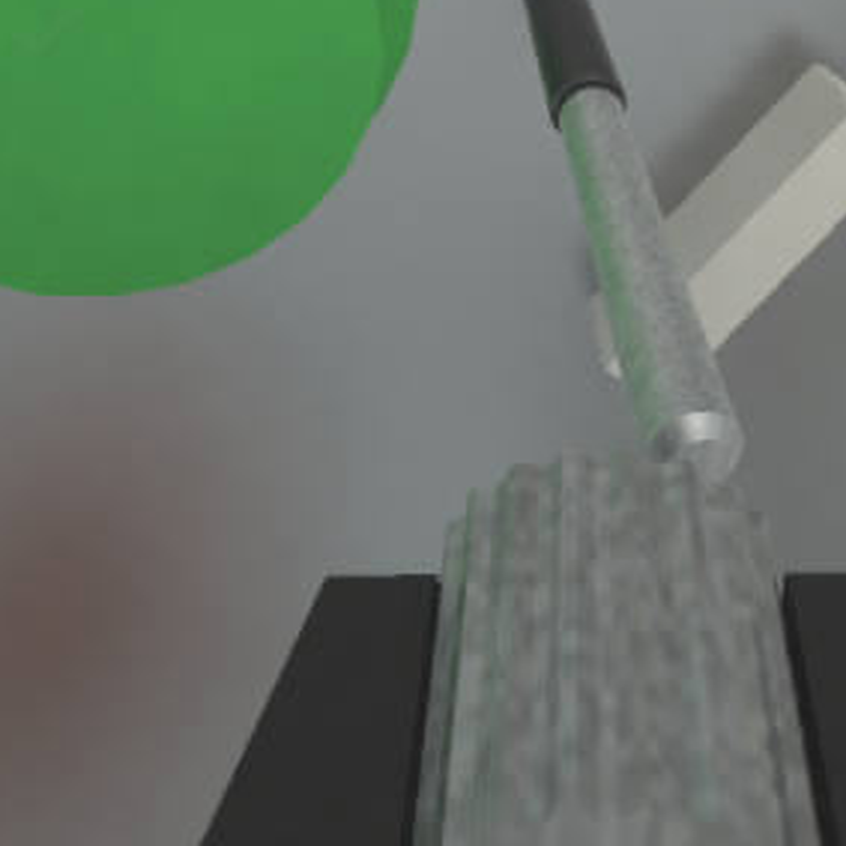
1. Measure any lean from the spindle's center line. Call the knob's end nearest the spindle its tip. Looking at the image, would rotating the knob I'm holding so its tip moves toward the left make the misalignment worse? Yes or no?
No
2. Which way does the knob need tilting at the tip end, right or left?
Left
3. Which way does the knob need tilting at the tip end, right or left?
Left
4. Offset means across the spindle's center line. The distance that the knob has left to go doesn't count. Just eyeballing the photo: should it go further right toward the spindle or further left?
It should go further right.
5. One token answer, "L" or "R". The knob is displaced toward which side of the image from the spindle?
L
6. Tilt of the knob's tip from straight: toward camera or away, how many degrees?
Toward, 3°
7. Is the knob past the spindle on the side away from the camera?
No
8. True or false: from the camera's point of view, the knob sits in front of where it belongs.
True
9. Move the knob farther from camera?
Yes
